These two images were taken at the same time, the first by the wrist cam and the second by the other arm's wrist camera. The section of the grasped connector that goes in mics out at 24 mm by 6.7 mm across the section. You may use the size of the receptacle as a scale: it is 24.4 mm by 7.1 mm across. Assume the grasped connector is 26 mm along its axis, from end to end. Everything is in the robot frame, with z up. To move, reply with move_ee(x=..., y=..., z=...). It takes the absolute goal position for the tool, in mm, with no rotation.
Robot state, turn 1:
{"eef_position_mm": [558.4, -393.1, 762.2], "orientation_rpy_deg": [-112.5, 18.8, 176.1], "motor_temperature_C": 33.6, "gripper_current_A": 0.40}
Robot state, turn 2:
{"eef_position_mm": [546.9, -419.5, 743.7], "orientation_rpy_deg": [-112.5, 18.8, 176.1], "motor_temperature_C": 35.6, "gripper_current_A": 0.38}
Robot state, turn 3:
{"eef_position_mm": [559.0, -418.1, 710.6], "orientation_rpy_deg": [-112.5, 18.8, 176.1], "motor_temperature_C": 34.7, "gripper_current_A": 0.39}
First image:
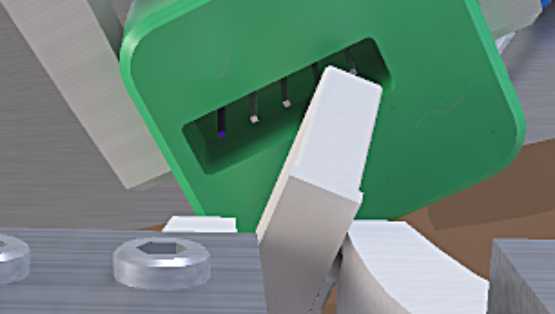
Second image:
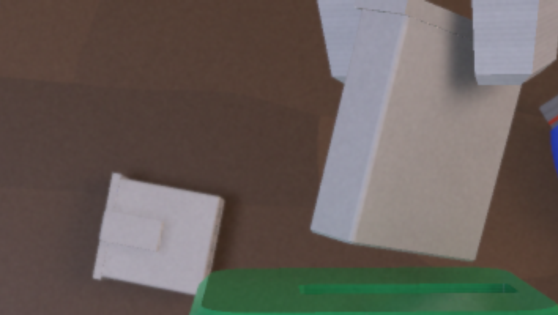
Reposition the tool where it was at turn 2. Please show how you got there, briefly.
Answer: Now at [559.0, -418.1, 710.6]
Move by [-12.1, -1.4, 33.1]
x: 559.0 - 12.1 = 546.9
y: -418.1 - 1.4 = -419.5
z: 710.6 + 33.1 = 743.7
=> move_ee(x=546.9, y=-419.5, z=743.7)
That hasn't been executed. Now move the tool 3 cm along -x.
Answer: move_ee(x=529.0, y=-418.1, z=710.6)
